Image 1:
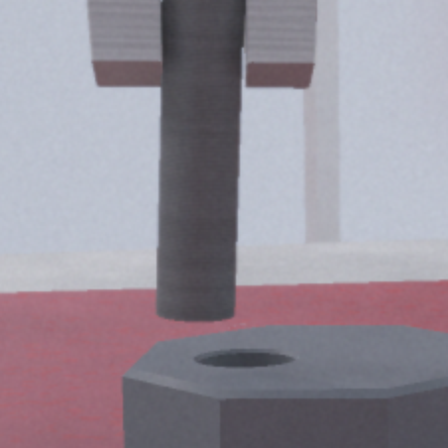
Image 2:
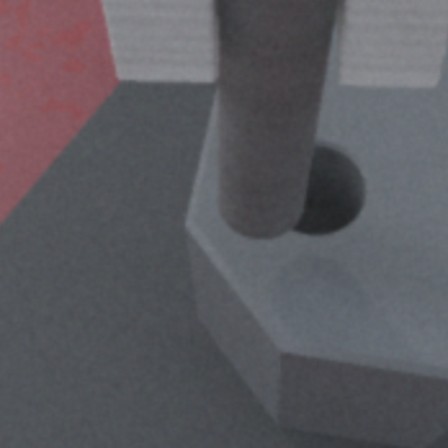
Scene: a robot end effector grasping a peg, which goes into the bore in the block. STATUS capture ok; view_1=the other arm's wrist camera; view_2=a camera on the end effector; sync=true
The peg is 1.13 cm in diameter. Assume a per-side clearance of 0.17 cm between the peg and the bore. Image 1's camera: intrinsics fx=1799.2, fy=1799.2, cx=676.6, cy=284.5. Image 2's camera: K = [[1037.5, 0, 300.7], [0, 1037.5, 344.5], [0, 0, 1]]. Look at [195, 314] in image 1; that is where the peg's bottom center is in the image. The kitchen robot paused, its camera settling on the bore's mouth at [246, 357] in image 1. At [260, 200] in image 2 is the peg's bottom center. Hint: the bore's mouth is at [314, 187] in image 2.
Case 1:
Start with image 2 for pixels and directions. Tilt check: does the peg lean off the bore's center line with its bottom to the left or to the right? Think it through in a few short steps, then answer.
Bottom at [260, 200]
30 mm back along its center line: [272, 64]
If it were straight, that would be at [259, 53]
The difference has a component of 13.4 px to the right
At about 9.66 px/mm, that's 13.4 / 9.66 = 1.4 mm
Its rear end leans asin(1.4 / 30) = 3° that way, so its bottom points to the left
Answer: left

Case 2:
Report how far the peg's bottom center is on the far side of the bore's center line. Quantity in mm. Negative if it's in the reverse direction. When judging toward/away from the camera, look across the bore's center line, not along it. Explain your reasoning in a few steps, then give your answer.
Image 2: bottom at [260, 200], bore at [314, 187]
Image 1: bottom at [195, 314], bore at [246, 357]
Let g be the gap along the axis, d the offset away from image 2's camera, and s the offset to the right in image 2
s ≈ -7.2 mm
In image 2 it looks -2.3 mm out along the axis: 0.52 g + 0.86 d + 0.04 s = -2.3
In image 1 it looks 6.6 mm out along the axis: 0.98 g + 0.18 d = 6.6
Solving: g = 8.1 mm, d = -7.2 mm
Answer: -7.2

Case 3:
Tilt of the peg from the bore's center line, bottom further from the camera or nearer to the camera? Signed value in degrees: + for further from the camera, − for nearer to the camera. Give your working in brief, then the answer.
If it were straight, the peg would be seen about 30° from end-on
It's seen about 28° from end-on
Its rear end leans 30 - 28 = 2° nearer to the camera, so its bottom points further from the camera
Answer: 2

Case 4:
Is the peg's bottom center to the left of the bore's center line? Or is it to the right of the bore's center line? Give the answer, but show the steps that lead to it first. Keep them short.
Bottom at [260, 200], bore at [314, 187]
Gap along the axis ≈ 8.0 mm
Pushed straight in, it lands at [261, 230]
Its miss has a component of 52.0 px to the left
Scale that way ≈ 7.19 px/mm
Offset = 52.0 / 7.19 = 7.2 mm
Answer: left
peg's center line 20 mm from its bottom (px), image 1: [199, 179]
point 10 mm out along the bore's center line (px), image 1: [245, 292]
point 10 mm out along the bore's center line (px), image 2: [318, 147]
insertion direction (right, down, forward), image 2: [-0.03, 0.38, 0.92]
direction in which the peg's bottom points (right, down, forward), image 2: [-0.08, 0.34, 0.94]
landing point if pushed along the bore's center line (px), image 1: [196, 367]

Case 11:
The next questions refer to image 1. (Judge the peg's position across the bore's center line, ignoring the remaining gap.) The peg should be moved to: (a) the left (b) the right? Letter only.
b

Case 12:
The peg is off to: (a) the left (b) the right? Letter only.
a
